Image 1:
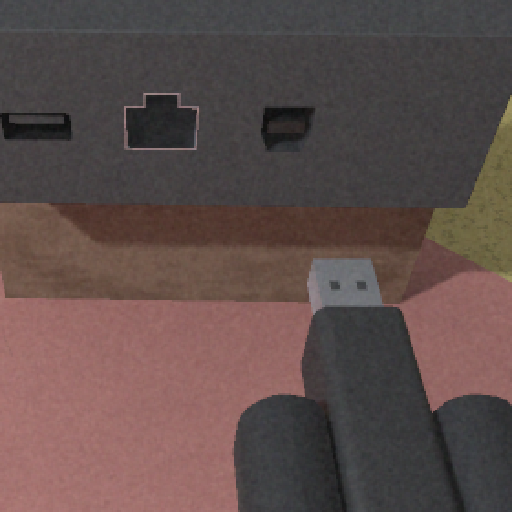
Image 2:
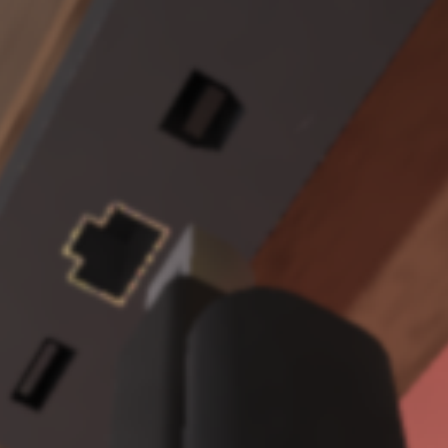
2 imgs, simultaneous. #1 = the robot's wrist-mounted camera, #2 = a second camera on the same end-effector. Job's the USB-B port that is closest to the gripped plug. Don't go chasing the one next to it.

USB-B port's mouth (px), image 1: (286, 129)
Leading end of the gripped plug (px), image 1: (335, 278)
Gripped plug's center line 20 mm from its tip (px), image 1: (359, 383)
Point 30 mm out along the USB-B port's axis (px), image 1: (303, 237)
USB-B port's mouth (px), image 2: (204, 114)
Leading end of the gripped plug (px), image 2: (203, 274)
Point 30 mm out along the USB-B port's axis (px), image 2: (200, 244)
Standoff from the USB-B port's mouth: 41.3 mm
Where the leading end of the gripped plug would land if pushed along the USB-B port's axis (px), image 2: (208, 86)
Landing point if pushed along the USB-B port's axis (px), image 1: (306, 122)

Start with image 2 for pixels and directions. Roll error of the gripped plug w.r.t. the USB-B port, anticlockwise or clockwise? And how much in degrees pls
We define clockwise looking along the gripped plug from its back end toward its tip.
0°

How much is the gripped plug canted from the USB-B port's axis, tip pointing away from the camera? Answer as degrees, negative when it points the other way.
1

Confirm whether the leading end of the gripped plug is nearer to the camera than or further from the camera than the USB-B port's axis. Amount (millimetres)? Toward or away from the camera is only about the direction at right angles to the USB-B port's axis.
3.5 mm nearer

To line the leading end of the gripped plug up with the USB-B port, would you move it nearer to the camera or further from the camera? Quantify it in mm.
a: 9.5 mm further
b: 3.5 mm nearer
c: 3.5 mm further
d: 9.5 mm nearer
c
